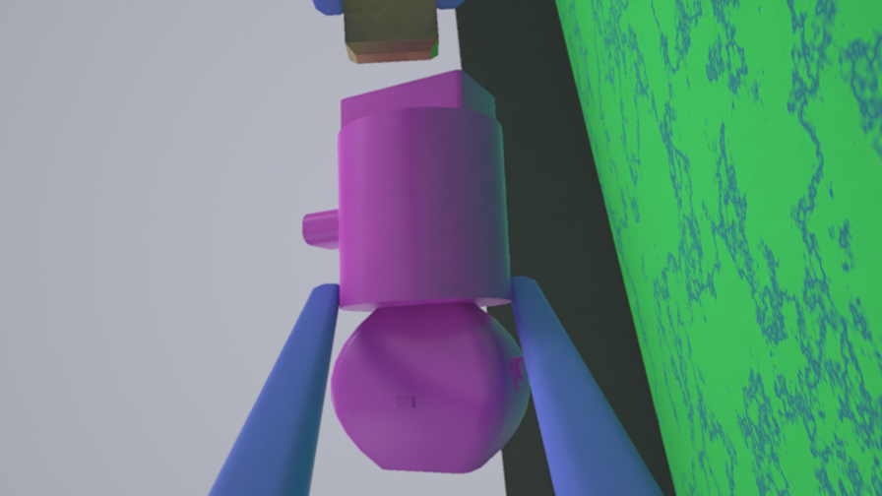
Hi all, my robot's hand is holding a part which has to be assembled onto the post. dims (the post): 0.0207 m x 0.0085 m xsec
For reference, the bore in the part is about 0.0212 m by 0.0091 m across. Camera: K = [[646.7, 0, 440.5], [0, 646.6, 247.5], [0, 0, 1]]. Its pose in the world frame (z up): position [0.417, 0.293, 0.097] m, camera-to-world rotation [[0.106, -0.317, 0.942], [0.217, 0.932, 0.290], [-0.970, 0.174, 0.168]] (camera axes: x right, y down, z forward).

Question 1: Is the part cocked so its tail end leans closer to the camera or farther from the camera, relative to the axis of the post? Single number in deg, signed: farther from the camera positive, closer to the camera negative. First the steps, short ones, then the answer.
If it were straight, the part would be seen about 68° from end-on
It's seen about 68° from end-on
Its tail end leans 68 - 68 = 0°
Answer: 0
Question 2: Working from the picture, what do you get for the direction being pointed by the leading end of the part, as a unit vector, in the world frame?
[0.46, -0.88, -0.11]
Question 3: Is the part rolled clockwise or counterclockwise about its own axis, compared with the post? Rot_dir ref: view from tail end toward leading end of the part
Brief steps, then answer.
Across its leading end, its midline runs from [361, 112] to [479, 83]
Matched to the post, that would run from [349, 100] to [485, 96]
So it's rolled about 29° counterclockwise
Answer: counterclockwise
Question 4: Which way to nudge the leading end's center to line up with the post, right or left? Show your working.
Leading end at [417, 98], post at [393, 57]
Gap along the axis ≈ 7.4 mm
Pushed straight on, it lands at [415, 68]
Its miss has a component of 21.5 px right
Scale that way ≈ 4.34 px/mm
Offset = 21.5 / 4.34 = 5.0 mm
Answer: left
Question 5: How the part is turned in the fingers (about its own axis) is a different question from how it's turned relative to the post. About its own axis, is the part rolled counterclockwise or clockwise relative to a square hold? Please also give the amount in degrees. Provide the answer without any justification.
counterclockwise, 29°
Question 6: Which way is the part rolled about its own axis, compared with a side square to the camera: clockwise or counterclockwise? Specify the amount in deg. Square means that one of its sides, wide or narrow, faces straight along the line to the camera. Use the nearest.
counterclockwise, 29°
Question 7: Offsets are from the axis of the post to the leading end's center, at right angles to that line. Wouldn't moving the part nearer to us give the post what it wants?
Yes
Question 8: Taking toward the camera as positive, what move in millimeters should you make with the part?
6.5 mm
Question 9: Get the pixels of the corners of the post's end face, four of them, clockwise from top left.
[355, 55], [430, 51], [430, 60], [357, 64]
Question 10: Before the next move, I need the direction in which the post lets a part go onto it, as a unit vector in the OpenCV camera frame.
[-0.07, -0.99, 0.16]
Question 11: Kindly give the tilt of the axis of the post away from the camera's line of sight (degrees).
64°
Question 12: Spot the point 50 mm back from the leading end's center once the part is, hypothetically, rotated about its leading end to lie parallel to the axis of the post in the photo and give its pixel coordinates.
[431, 312]
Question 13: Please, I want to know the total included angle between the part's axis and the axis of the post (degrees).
2°
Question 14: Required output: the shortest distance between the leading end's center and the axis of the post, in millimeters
8.1 mm
